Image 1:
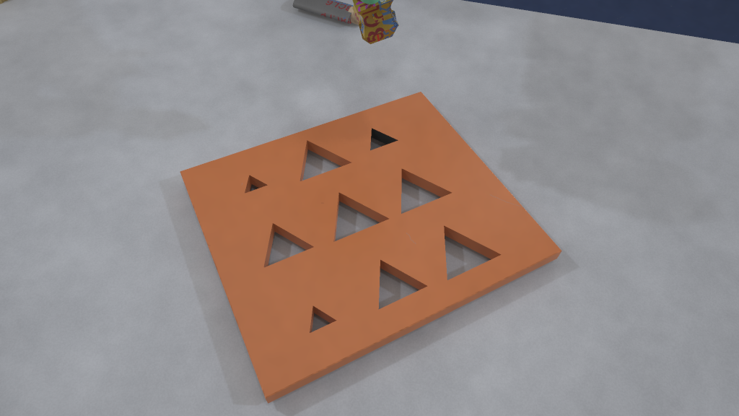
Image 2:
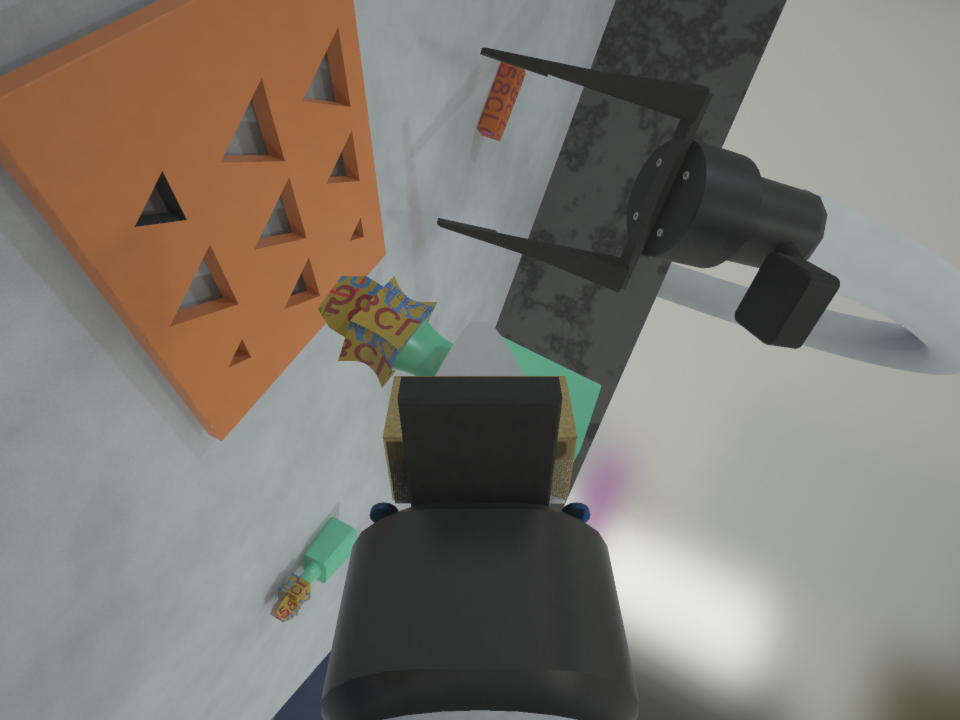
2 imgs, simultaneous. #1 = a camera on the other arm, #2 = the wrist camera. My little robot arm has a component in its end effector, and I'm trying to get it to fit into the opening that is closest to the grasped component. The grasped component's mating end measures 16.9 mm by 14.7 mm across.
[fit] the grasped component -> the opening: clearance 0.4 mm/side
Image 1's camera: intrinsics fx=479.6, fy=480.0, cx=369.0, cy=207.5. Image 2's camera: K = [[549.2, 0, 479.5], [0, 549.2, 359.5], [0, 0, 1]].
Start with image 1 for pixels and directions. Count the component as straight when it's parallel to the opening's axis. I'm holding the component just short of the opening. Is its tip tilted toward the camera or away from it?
Away from the camera.
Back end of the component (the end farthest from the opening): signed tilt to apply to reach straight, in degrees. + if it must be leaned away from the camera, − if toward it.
8°
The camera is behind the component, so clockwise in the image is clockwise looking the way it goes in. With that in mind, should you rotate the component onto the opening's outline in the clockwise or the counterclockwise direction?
Rotate it in the counterclockwise direction.
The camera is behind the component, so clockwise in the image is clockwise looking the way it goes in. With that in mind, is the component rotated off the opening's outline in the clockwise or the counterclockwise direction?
It's rotated off in the clockwise direction.
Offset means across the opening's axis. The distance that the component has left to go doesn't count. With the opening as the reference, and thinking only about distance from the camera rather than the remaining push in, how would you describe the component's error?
Further from the camera than the target
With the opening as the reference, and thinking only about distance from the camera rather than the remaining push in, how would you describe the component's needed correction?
Closer to the camera
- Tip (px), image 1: (379, 36)
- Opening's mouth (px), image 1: (380, 139)
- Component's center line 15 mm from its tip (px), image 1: (373, 9)
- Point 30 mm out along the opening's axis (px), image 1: (382, 98)
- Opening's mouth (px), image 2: (162, 206)
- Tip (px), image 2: (331, 296)
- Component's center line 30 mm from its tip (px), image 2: (426, 354)
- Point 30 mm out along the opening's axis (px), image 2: (242, 240)
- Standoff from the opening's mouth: 64 mm
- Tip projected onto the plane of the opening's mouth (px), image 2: (150, 217)
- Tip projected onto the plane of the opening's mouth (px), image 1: (375, 134)
